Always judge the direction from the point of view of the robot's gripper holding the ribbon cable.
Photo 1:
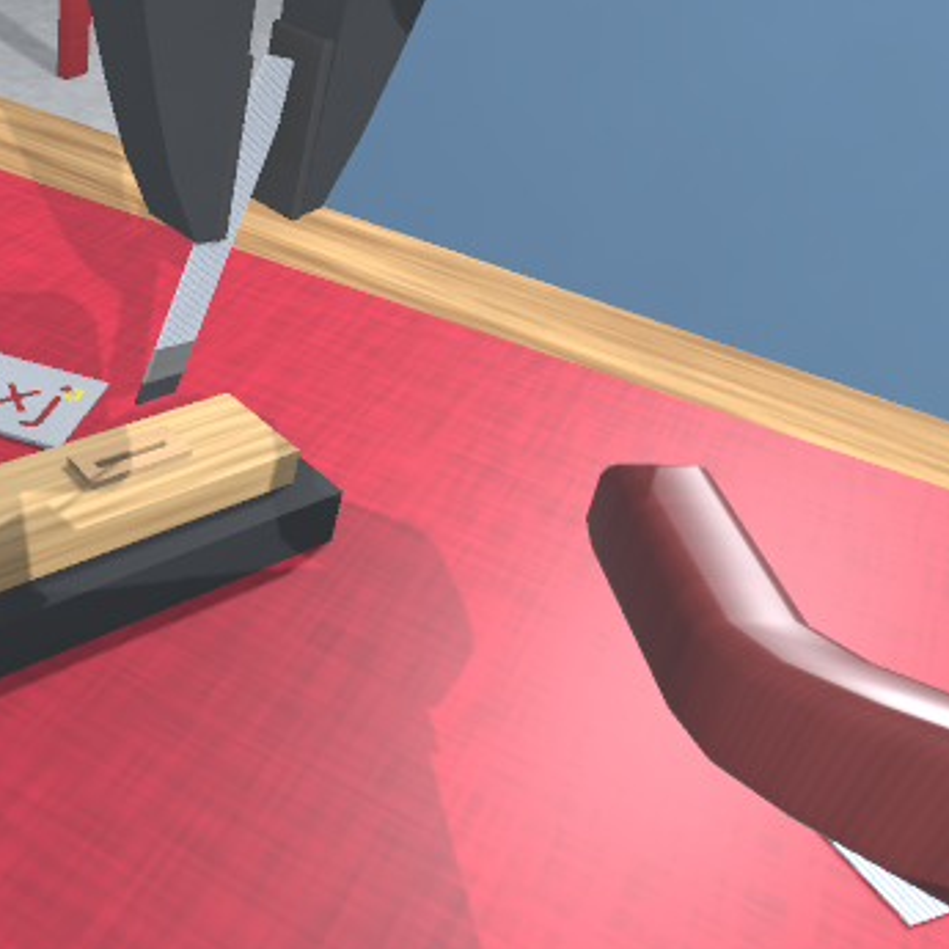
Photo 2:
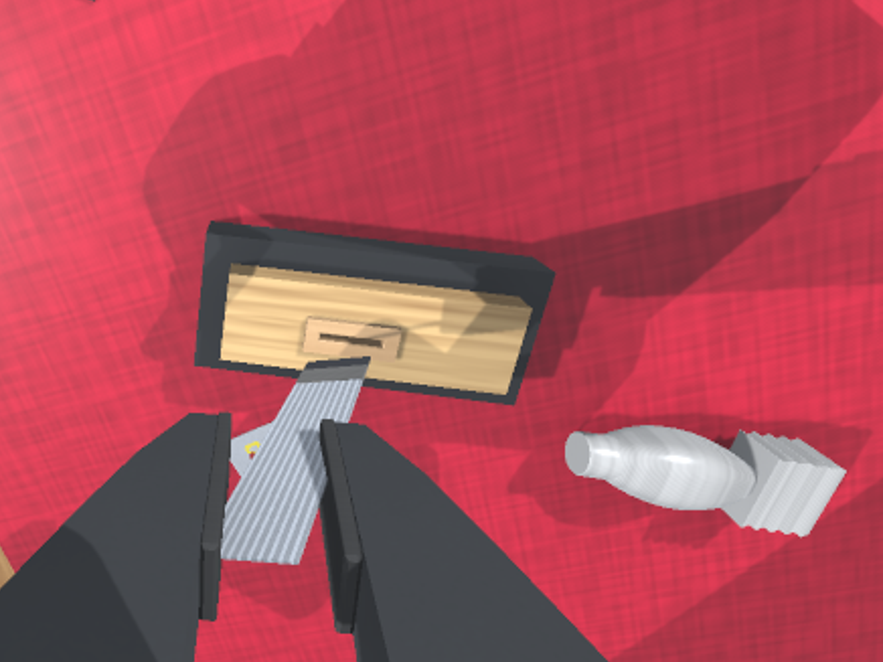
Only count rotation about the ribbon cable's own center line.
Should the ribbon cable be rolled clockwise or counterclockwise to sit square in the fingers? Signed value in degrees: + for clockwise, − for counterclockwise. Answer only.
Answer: 18

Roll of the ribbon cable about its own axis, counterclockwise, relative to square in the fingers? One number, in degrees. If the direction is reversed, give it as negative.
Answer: 18
